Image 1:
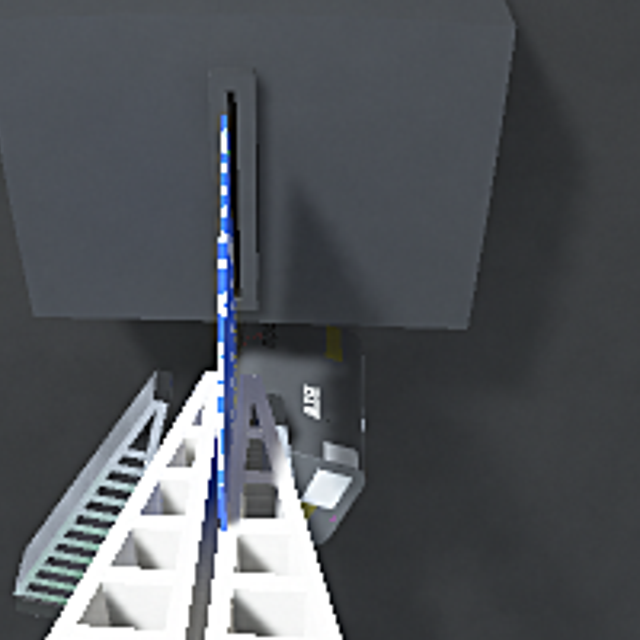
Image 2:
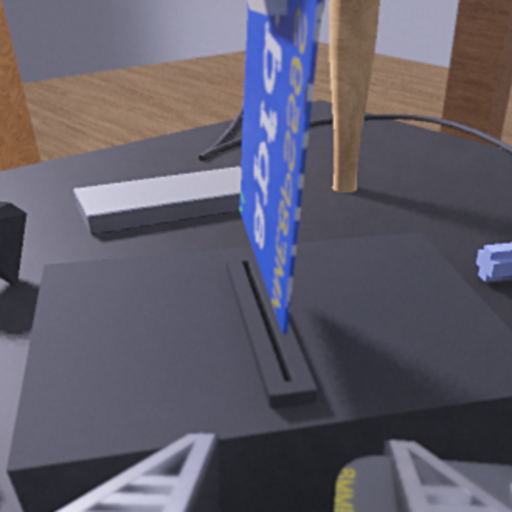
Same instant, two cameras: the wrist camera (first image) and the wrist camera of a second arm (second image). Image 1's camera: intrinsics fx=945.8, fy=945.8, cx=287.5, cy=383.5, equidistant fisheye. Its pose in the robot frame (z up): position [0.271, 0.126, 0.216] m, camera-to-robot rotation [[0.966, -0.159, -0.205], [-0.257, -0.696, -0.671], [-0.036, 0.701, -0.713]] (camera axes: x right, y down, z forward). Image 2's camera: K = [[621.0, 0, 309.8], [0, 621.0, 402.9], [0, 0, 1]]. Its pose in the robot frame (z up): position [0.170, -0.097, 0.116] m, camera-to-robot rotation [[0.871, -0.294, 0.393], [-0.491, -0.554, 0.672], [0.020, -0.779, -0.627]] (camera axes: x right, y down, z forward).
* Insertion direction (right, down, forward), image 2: [-0.02, 0.78, 0.63]
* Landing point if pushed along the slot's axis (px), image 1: (233, 193)

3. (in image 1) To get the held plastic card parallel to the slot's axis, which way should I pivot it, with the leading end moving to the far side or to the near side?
Far side

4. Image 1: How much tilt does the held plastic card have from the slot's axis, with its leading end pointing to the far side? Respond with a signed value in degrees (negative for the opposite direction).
-3
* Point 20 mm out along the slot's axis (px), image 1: (226, 256)
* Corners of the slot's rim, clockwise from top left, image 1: (227, 94), (235, 94), (240, 295), (233, 295)

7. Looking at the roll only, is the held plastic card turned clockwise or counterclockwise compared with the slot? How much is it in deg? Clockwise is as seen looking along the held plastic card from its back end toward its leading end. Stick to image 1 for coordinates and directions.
0°
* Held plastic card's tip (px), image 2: (260, 264)

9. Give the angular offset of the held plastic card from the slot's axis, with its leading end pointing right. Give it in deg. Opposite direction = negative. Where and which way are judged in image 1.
-5

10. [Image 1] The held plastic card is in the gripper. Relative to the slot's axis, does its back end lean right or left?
Right
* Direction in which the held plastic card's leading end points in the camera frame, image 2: [-0.11, 0.74, 0.66]
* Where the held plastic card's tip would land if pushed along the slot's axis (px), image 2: (261, 308)

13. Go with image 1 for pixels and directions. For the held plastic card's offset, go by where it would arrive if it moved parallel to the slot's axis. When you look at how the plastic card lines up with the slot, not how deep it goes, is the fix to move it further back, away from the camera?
Yes
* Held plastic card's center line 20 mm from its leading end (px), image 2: (266, 177)
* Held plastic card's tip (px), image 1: (229, 223)
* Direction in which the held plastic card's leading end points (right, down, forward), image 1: [-0.04, -0.75, 0.66]
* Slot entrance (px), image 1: (234, 202)
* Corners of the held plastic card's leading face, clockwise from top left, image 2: (240, 213), (244, 213), (285, 330), (281, 330)
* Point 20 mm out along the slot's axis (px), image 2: (261, 231)
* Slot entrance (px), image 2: (264, 312)

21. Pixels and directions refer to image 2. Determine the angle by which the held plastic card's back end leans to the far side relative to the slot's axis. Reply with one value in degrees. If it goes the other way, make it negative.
-3
